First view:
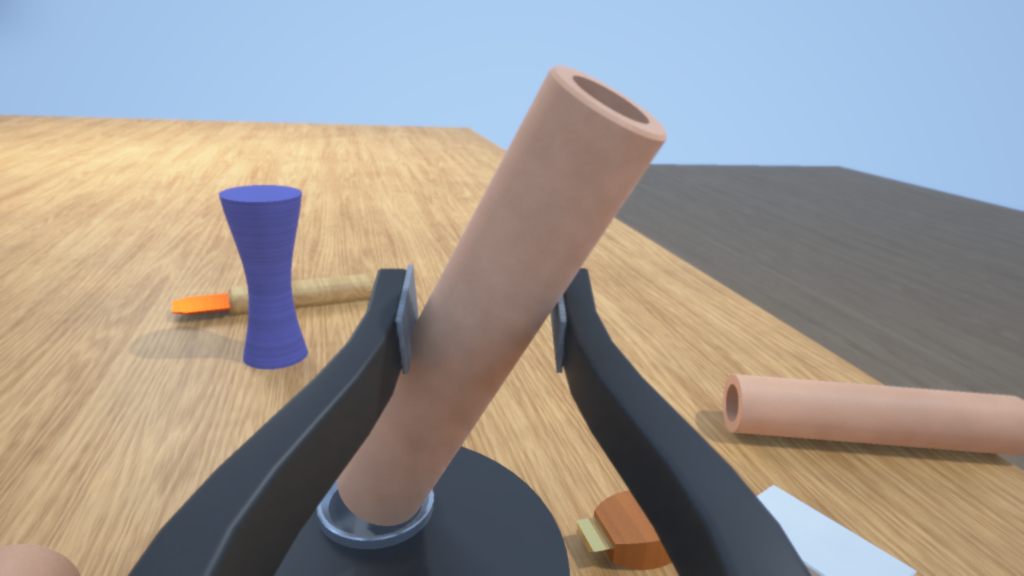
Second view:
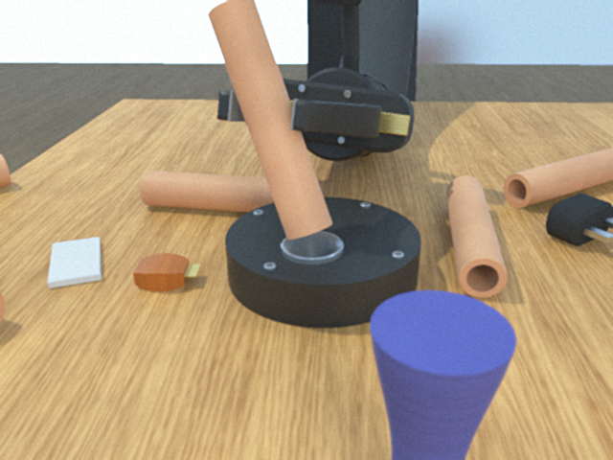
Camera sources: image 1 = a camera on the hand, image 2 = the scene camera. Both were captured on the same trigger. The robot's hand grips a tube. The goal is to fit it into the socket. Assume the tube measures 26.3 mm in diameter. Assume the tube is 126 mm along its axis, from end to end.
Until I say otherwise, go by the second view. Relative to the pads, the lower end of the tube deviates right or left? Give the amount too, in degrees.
Right, 27°
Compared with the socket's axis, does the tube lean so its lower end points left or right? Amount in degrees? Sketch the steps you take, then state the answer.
Lower end at (310, 231)
50 mm back along its center line: (279, 144)
If it were straight, that would be at (309, 143)
The difference has a component of 30.7 px left
At about 1.89 px/mm, that's 30.7 / 1.89 = 16.2 mm
Its back end leans asin(16.2 / 50) = 19° that way, so its lower end points right
Answer: Right, 19°
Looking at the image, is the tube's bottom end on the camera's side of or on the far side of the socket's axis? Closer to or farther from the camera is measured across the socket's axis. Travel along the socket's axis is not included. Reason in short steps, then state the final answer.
The second view: lower end at (310, 231), socket at (312, 243)
The first view: lower end at (381, 484), socket at (376, 496)
Let g be the gap along the axis, d the offset away from the second view's camera, and s the offset to the right in the second view
s ≈ -1.2 mm
In the second view it looks 6.9 mm out along the axis: 0.89 g + 0.46 d = 6.9
In the first view it looks 3.2 mm out along the axis: 0.77 g - 0.64 d - 0.07 s = 3.2
Solving: g = 6.3 mm, d = 2.7 mm
Answer: Far side
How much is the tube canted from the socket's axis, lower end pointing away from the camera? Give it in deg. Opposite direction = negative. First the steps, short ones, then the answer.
If it were straight, the tube would be seen about 64° from end-on
It's seen about 83° from end-on
Its back end leans 83 - 64 = 19° away from the camera, so its lower end points towards the camera
Answer: -19
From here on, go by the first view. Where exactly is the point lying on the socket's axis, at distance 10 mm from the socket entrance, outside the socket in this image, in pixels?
(375, 469)
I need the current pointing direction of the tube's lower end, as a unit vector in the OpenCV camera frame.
[-0.46, 0.75, 0.48]
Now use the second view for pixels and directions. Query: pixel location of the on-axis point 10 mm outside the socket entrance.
(312, 227)
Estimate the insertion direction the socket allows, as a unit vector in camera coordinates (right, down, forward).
[0.00, 0.90, 0.44]
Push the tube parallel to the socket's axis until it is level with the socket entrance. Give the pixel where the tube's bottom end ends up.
(310, 241)
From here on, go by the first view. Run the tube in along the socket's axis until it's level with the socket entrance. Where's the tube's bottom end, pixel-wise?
(381, 502)
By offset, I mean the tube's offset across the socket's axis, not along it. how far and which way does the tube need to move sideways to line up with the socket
1.5 mm left
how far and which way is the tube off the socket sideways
1.5 mm right
